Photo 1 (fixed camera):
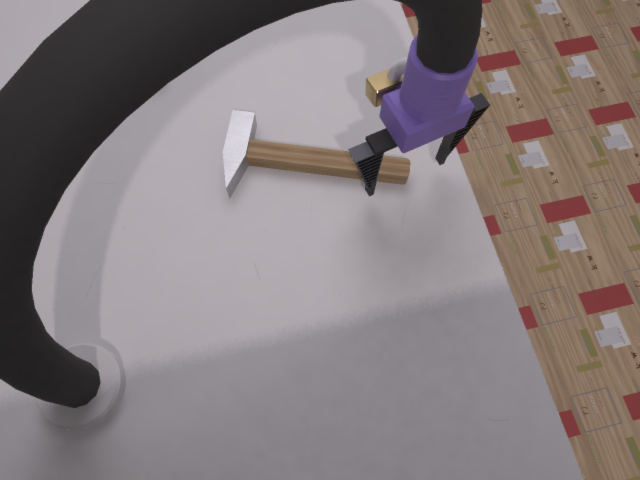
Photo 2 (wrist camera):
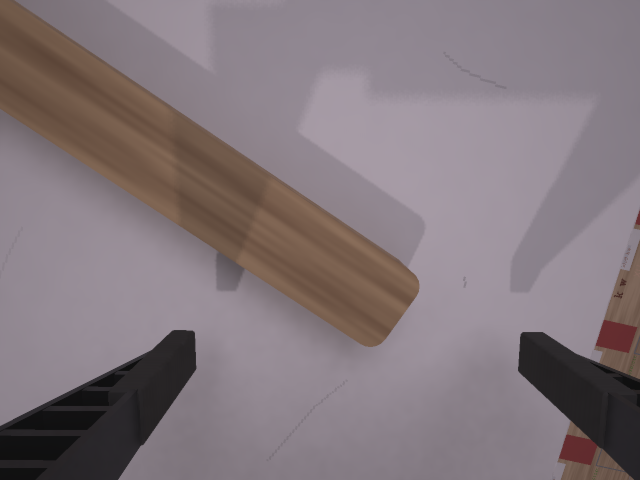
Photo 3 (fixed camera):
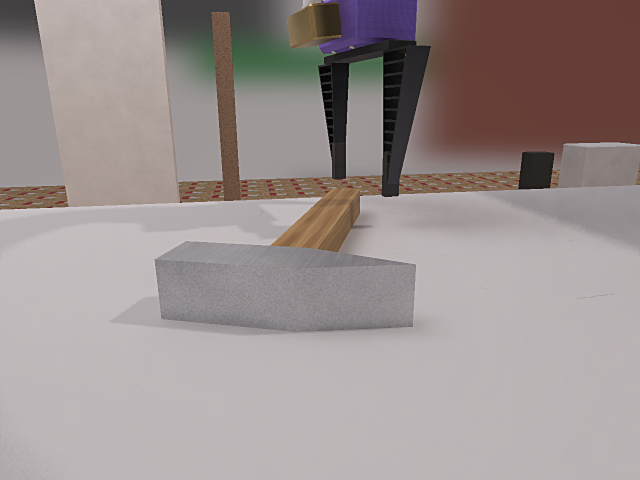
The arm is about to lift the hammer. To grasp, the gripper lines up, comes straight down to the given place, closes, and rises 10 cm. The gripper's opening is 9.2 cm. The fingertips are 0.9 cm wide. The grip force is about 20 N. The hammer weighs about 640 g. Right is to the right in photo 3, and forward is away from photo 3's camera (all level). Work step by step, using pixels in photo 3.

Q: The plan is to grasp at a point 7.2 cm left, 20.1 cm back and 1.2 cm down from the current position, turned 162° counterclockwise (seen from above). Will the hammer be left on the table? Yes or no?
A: Open fingertips: [253, 254] and [232, 331]
Their height above the table: 1.3 cm
Way in: clear.
The fingers overlap it by 1.6 cm from their tips.
Width at the pads: 3.2 cm
Once gripped, the pads press on it about 15° from head-on.
Weight: about 640 g
Center of mass: [273, 276], 1.6 cm horizontally from the middle of where it's gripped
The pads can hold that.
Answer: No
